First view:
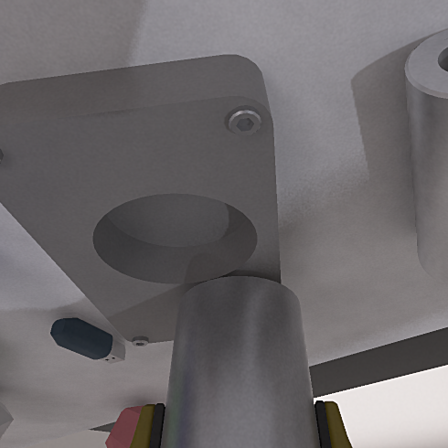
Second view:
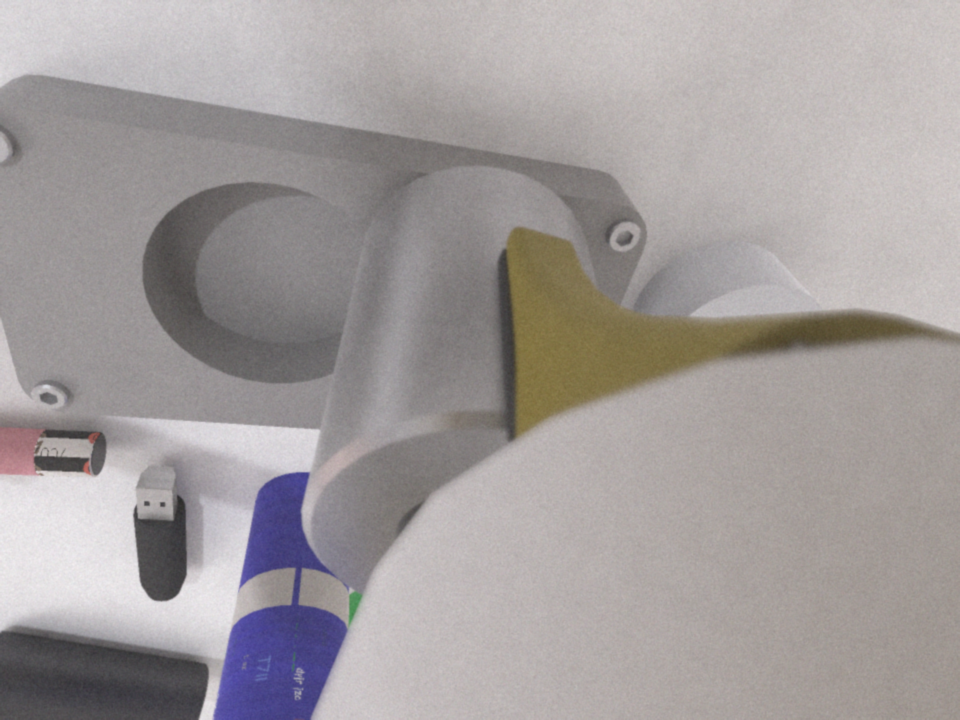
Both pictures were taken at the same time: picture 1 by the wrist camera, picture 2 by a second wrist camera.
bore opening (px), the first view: (177, 245)
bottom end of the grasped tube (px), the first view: (239, 310)
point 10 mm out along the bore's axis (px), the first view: (176, 279)
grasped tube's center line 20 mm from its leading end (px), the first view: (239, 376)
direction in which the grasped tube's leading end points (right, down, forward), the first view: [-0.02, -0.66, 0.75]
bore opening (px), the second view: (271, 294)
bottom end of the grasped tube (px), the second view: (474, 272)
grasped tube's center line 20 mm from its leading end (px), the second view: (475, 345)
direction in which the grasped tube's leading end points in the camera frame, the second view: [-0.01, -0.66, 0.75]
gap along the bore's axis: 4.9 mm
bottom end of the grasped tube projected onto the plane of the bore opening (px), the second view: (471, 258)
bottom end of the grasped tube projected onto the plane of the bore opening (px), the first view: (238, 296)
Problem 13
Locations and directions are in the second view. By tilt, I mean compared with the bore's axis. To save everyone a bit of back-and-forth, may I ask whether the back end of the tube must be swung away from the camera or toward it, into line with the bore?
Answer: Toward
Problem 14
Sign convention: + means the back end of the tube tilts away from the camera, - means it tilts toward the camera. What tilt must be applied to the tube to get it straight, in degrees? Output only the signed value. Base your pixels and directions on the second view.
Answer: -3
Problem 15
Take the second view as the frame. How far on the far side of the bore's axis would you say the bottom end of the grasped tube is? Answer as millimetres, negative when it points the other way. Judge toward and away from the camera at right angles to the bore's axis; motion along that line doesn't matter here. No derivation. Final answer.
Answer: -8.9
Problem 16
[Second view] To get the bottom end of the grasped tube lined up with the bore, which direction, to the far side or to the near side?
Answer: far side
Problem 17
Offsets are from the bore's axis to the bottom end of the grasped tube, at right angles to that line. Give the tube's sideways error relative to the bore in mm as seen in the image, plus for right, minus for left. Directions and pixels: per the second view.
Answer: +36.0 mm
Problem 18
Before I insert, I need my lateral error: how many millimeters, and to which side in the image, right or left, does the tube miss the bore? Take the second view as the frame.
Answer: 36.0 mm, right
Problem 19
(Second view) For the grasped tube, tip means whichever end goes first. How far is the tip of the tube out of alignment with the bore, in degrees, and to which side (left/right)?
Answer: 6 degrees, right
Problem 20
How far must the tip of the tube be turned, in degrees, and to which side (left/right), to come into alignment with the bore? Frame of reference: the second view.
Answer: 6 degrees, left
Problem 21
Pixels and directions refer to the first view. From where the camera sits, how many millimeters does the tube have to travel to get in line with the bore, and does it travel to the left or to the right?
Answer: 17.6 mm, to the left
